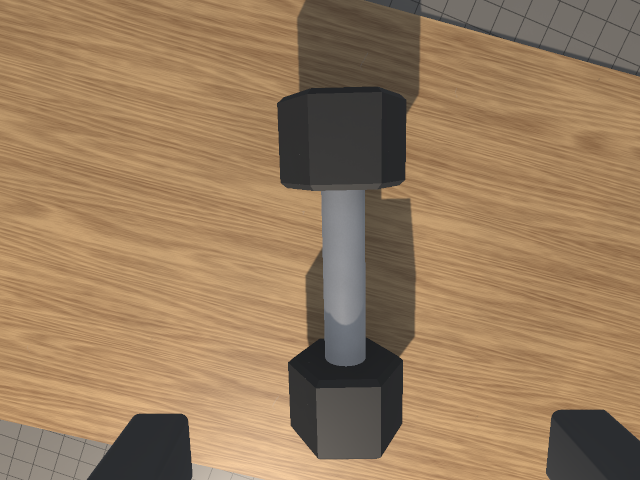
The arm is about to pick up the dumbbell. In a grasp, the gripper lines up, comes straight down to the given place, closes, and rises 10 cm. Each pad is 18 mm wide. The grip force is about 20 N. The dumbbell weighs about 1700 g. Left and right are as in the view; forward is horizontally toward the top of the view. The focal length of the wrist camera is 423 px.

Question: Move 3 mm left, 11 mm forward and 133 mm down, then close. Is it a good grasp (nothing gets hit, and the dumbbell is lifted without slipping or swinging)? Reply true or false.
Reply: false
